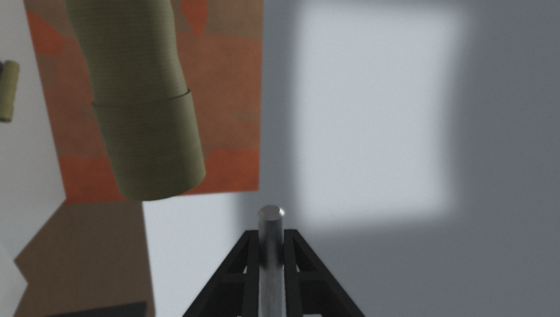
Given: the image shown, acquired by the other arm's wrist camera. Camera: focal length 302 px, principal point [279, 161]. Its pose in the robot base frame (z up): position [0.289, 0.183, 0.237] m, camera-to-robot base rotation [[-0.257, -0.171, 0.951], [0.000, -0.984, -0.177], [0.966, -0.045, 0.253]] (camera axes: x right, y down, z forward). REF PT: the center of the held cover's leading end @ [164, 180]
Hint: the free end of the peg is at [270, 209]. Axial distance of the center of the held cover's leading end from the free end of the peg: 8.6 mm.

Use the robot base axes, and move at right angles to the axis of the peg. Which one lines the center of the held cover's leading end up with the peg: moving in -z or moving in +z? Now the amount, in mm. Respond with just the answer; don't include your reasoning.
+z, 22 mm
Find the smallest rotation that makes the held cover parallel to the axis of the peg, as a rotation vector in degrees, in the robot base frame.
[3, 1, 1]
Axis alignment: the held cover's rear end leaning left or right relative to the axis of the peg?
left
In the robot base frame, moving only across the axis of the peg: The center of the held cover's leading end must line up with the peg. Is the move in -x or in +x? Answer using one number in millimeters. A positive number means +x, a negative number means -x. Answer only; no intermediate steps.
-4
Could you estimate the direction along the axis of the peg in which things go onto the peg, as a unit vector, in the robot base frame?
[0.23, -0.97, 0.06]
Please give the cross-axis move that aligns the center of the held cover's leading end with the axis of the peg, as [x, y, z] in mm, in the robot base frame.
[-4.3, 0.4, 22.4]
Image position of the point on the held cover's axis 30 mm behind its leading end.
[126, 28]
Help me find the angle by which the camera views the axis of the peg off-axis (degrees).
57 deg
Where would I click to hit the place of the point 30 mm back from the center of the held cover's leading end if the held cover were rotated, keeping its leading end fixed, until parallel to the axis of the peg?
[137, 27]
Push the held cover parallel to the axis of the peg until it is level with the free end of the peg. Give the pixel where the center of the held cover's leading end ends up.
[170, 214]
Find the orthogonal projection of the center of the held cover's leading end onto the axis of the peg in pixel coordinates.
[270, 176]
